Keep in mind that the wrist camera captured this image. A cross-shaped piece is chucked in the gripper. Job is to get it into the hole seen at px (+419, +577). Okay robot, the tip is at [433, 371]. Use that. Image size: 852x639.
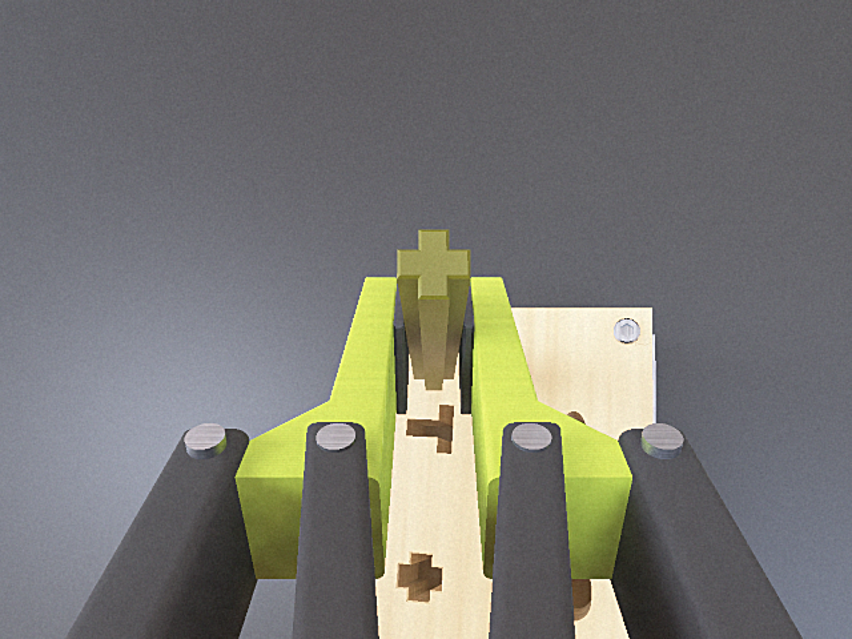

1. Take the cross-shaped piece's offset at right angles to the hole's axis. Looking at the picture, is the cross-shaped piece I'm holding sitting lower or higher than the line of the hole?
higher

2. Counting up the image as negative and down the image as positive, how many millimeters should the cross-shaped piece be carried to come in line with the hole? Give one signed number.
+45 mm

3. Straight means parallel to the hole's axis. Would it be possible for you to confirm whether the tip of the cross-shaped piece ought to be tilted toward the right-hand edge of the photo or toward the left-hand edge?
It ought to be tilted toward the right-hand edge.

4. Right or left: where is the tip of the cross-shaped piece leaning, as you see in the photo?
left

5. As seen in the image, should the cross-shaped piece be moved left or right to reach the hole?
Left

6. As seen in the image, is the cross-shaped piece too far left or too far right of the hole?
Too far right

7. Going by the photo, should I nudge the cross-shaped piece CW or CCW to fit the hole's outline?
Nudge it 4° CW.

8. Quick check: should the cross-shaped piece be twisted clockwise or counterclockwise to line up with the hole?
clockwise
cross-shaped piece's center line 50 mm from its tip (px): [433, 314]
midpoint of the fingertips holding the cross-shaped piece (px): [433, 321]
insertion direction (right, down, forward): [0.24, 0.24, 0.94]
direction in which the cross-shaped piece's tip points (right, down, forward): [0.00, 0.25, 0.97]
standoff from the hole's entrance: 9 mm
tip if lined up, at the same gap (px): [409, 582]
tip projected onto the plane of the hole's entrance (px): [442, 377]
